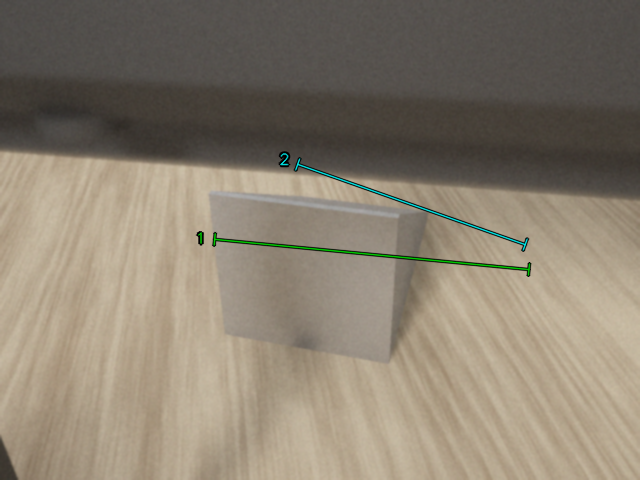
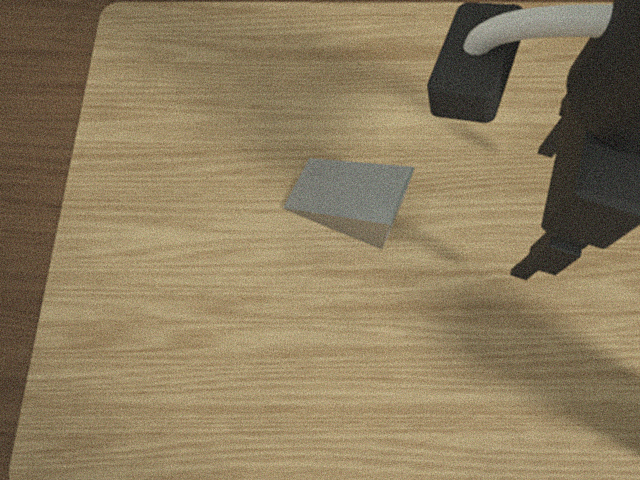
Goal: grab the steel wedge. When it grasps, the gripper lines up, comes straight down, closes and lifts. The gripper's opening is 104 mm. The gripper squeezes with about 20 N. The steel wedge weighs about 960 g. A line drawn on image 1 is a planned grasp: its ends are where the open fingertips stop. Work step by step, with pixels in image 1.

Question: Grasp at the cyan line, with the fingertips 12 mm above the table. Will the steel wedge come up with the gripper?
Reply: Open fingertips: (297, 164) and (525, 244)
Way in: clear.
The fingers overlap it by 2 mm from their tips.
They meet a corner or a slope.
That's too steep for friction to hold.
Answer: No.
